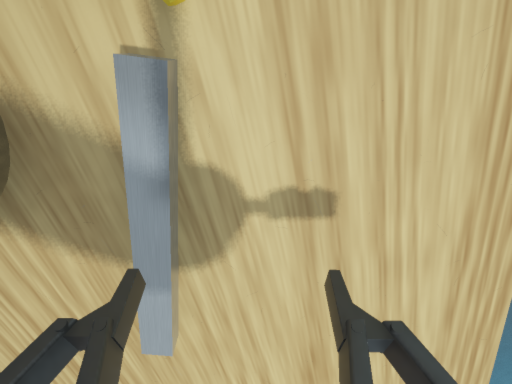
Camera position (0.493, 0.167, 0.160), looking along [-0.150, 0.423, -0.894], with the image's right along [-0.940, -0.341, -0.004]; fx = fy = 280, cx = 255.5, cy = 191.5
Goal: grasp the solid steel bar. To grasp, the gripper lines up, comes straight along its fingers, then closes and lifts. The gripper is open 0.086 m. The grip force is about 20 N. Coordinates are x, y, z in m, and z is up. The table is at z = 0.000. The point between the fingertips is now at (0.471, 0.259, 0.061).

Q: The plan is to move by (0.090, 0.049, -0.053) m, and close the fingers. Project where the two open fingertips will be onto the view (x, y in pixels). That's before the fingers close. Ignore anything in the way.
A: (22, 235) and (152, 236)

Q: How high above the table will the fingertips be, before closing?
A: 0.008 m

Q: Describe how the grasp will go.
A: A finger hits the solid steel bar on the way in.
